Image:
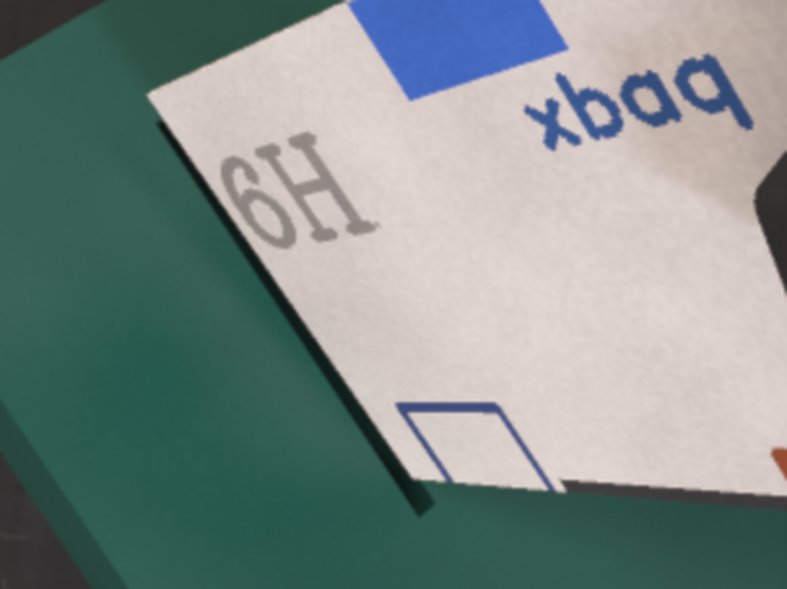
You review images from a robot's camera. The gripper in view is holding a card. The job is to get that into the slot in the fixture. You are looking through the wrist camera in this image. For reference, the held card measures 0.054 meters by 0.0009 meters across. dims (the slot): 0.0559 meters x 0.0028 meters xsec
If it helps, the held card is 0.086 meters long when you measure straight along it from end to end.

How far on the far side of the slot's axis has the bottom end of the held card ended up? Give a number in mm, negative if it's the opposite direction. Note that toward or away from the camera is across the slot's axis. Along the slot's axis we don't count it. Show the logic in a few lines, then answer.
Tip at (286, 291), slot at (296, 314)
Gap along the axis ≈ 6.8 mm
Pushed straight in, it lands at (267, 297)
Its miss has a component of 24.1 px to the near side
Scale that way ≈ 8.03 px/mm
Offset = 24.1 / 8.03 = 3.0 mm
Final answer: -3.0
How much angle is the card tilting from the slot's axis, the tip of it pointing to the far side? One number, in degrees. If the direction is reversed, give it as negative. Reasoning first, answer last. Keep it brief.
Tip at (286, 291)
50 mm back along its center line: (622, 246)
If it were straight, that would be at (507, 228)
The difference has a component of 114.6 px to the far side
At about 11.09 px/mm, that's 114.6 / 11.09 = 10.3 mm
Its back end leans asin(10.3 / 50) = 12° that way, so its tip points to the near side
Final answer: -12
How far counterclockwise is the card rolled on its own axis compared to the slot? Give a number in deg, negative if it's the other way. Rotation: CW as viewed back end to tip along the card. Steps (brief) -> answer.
Across its tip, its midline runs from (156, 103) to (407, 466)
Matched to the slot, that would run from (170, 93) to (396, 479)
So it's rolled about 5° counterclockwise
Final answer: 5
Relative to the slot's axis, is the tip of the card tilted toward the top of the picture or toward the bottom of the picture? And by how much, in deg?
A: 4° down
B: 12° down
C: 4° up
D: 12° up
C
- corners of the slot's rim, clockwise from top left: (155, 122), (174, 110), (436, 503), (419, 518)
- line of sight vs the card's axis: 32°
